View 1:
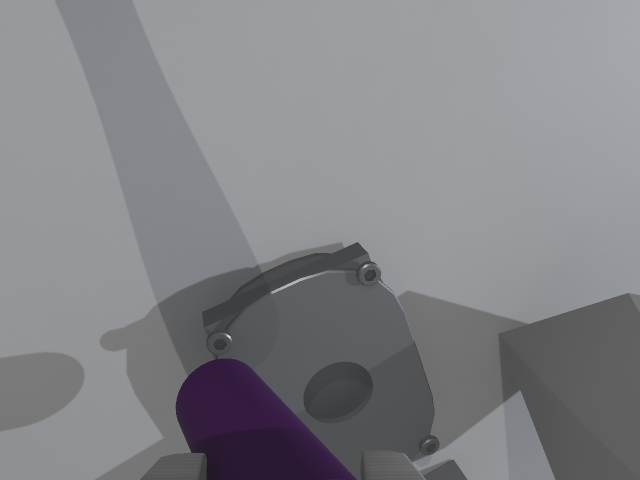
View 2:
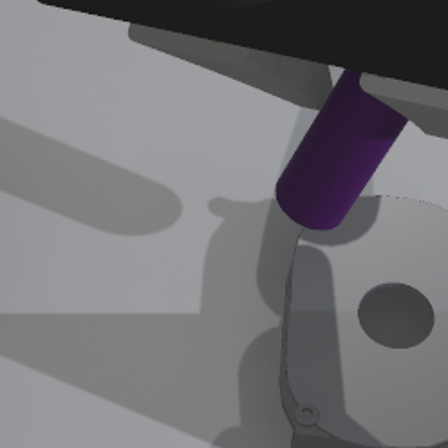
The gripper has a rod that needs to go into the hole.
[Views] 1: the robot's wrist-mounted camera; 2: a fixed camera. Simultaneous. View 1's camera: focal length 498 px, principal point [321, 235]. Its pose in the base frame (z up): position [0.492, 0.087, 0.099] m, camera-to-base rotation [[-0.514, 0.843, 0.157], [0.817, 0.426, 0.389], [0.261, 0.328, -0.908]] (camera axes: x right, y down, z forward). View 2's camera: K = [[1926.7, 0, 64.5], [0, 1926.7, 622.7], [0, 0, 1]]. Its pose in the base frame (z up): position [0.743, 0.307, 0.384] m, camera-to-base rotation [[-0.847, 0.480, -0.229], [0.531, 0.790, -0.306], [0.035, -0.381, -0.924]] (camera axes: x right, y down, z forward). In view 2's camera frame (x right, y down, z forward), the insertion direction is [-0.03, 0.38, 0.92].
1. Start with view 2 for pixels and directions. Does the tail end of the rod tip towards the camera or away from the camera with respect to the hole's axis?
Away
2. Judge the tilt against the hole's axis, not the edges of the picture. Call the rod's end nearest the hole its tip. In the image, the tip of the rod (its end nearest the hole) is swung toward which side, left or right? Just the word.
left
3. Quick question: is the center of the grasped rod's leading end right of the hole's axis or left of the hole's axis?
Left
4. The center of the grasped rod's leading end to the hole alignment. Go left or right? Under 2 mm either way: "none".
Right
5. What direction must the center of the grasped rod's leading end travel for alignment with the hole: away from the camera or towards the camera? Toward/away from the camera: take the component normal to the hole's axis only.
Towards
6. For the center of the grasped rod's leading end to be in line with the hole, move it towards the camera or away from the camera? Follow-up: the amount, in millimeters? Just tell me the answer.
Towards, 16.0 mm
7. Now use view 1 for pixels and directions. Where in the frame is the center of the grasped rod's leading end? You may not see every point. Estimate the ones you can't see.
[220, 400]
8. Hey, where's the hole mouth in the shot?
[338, 393]
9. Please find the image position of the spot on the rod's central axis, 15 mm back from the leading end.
[241, 433]
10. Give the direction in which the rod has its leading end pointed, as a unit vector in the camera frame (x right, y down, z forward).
[-0.44, -0.09, 0.90]
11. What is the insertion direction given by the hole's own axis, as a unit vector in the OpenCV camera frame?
[-0.26, -0.33, 0.91]
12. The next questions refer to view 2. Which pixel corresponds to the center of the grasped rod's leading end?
[310, 200]
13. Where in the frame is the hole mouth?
[396, 315]
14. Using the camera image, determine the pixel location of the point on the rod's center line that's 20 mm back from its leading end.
[347, 141]
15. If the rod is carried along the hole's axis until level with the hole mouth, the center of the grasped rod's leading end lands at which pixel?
[303, 228]
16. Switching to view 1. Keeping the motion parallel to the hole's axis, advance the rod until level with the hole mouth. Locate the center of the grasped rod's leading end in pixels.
[216, 369]
